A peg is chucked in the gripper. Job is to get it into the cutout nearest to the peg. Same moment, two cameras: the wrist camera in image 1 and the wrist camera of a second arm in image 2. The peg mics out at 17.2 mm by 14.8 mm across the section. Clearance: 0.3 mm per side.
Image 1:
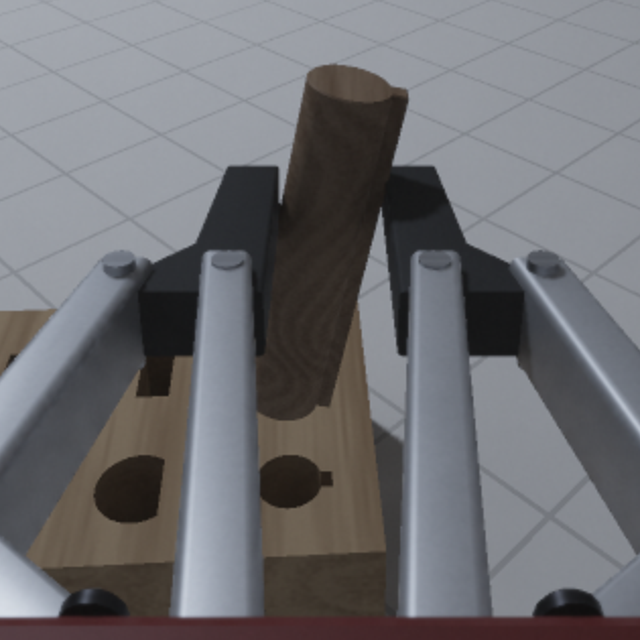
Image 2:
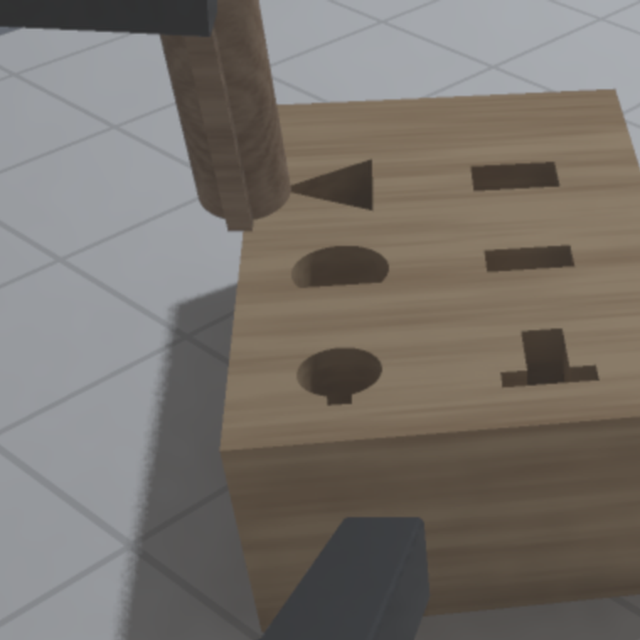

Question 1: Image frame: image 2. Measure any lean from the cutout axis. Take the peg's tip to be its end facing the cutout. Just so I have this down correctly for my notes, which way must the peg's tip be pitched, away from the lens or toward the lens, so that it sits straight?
Toward
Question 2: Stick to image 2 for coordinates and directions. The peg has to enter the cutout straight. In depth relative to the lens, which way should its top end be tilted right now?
Away from the lens
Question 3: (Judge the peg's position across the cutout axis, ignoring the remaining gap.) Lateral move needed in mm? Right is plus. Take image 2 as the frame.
11 mm
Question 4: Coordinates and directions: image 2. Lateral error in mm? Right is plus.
-11 mm
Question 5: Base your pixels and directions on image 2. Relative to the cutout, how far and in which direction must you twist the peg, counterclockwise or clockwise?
Twist it 2.8° counterclockwise.
